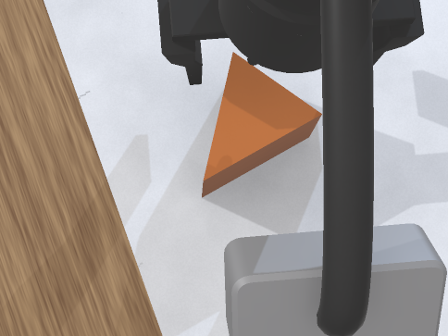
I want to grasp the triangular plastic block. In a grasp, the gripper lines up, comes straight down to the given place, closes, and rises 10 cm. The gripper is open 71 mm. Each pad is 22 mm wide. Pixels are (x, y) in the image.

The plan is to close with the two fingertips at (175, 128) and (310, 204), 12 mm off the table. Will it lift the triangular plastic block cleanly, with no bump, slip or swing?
Yes.
